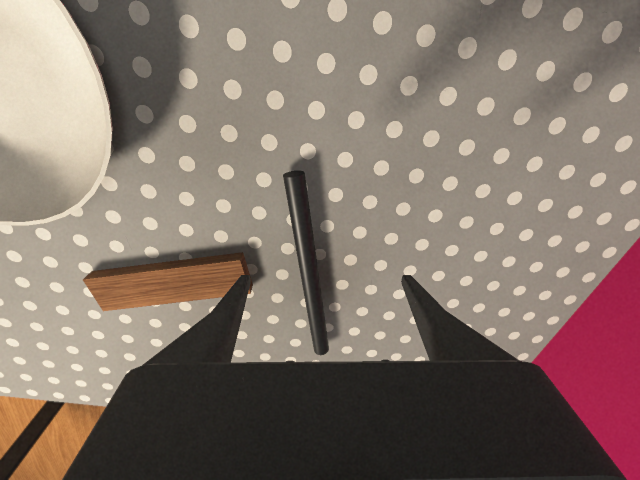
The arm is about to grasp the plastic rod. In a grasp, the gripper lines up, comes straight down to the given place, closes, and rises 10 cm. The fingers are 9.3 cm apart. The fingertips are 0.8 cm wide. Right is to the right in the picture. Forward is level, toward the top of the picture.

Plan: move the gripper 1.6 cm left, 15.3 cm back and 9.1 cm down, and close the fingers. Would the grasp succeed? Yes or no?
Yes

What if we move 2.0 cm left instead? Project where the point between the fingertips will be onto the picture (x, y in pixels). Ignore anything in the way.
[294, 279]

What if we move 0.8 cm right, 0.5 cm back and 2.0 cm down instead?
[336, 266]

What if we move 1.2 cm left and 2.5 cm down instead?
[308, 257]

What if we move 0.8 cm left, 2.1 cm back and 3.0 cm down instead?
[314, 277]
